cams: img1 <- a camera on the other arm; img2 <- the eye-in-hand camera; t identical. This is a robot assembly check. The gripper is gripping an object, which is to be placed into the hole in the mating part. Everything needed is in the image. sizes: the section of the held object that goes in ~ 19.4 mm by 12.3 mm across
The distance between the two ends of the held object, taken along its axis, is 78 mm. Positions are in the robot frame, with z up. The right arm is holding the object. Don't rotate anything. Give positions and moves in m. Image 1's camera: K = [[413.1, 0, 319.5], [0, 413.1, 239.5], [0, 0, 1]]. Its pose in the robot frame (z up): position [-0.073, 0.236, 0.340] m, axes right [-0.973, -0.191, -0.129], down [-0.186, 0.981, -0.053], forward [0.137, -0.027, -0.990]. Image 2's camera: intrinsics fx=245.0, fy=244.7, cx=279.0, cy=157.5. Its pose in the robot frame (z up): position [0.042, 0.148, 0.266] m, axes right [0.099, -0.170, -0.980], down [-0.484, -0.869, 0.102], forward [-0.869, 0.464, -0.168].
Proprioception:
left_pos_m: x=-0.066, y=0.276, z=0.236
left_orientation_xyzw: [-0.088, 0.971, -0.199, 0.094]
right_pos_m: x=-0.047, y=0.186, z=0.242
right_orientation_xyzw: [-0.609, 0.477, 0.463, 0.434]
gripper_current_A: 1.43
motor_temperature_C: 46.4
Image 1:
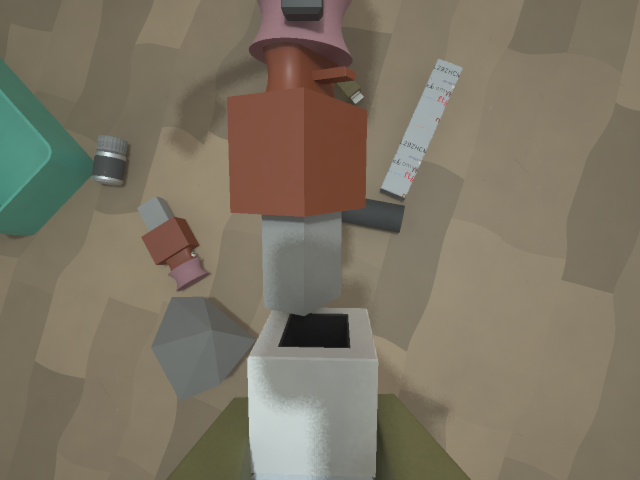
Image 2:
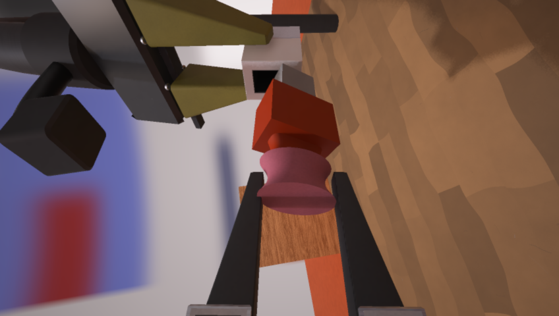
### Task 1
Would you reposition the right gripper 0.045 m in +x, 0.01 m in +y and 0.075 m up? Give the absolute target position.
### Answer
x=-0.002, y=0.196, z=0.317
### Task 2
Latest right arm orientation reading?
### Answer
[-0.609, 0.477, 0.463, 0.434]
